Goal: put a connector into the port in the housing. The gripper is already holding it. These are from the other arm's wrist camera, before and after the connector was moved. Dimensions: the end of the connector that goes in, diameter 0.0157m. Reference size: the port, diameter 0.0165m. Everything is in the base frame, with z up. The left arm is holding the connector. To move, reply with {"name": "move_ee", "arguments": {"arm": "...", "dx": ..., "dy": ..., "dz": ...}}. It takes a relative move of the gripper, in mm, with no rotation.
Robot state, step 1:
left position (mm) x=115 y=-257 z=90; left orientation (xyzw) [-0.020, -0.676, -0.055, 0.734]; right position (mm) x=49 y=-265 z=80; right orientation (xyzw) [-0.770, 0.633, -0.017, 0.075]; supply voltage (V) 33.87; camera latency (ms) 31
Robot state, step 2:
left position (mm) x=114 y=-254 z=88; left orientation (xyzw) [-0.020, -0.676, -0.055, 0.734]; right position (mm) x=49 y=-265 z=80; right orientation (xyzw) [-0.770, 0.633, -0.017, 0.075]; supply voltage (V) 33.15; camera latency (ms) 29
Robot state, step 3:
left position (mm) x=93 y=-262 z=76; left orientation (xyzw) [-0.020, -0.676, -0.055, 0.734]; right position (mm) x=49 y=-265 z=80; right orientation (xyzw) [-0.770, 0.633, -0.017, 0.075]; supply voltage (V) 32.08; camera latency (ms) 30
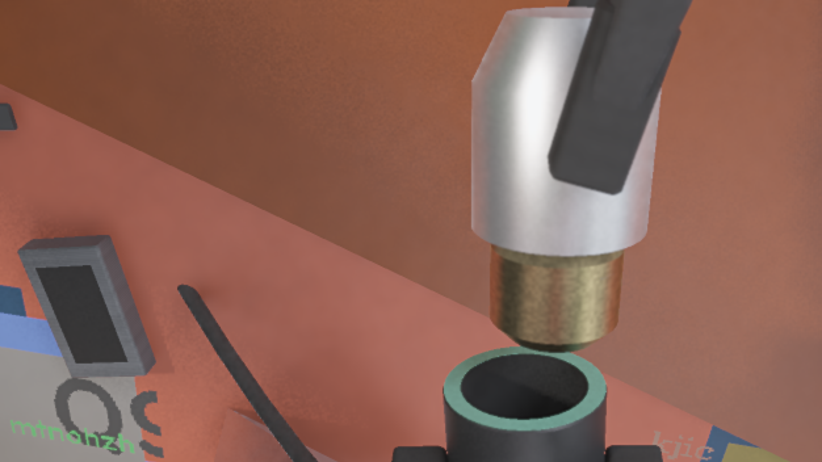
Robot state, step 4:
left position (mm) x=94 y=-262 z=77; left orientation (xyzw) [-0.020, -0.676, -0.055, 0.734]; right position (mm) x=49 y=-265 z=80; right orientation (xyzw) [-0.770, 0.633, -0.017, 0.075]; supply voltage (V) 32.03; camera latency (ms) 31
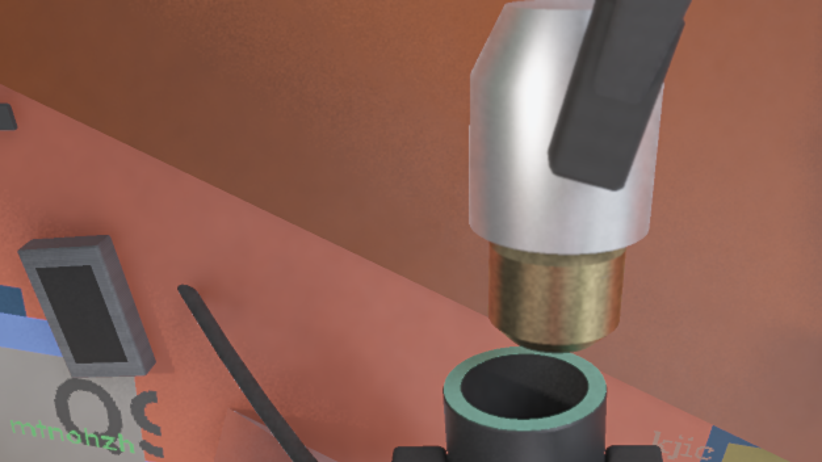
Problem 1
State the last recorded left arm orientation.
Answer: [-0.020, -0.676, -0.055, 0.734]
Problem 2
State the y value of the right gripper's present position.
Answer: -265
